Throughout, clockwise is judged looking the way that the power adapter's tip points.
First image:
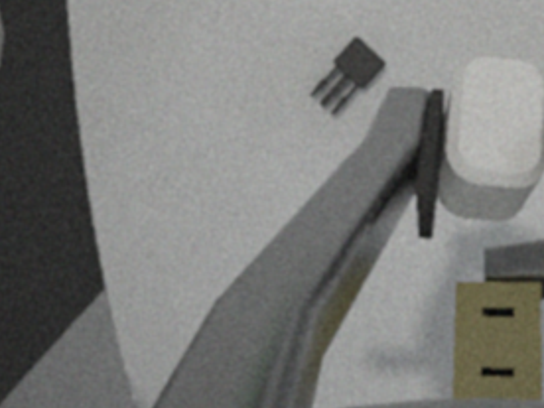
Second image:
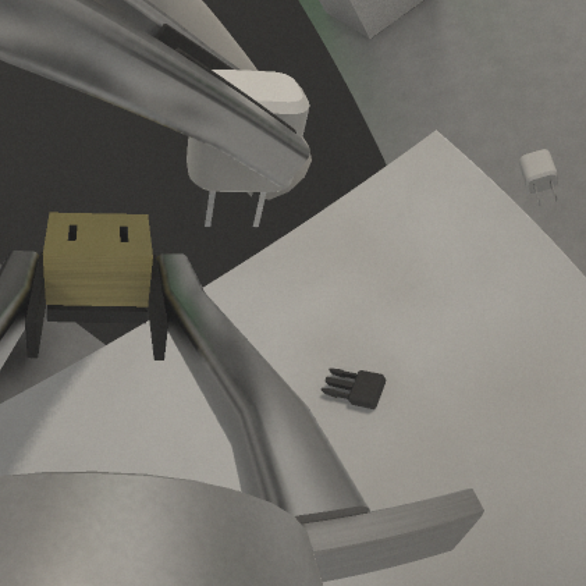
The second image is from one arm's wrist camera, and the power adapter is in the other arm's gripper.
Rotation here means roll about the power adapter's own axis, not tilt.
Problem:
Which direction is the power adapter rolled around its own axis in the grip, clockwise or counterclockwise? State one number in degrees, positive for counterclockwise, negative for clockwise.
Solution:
-2.7
